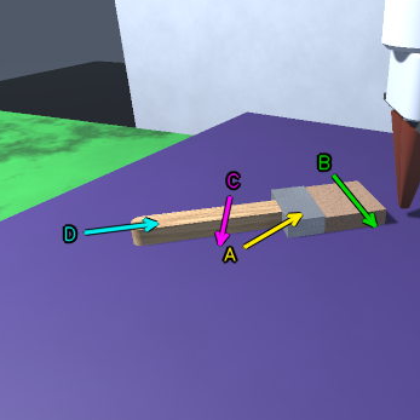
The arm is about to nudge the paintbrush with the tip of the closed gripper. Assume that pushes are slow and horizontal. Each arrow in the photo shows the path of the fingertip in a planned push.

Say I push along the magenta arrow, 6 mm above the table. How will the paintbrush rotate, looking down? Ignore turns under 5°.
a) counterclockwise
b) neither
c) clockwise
a
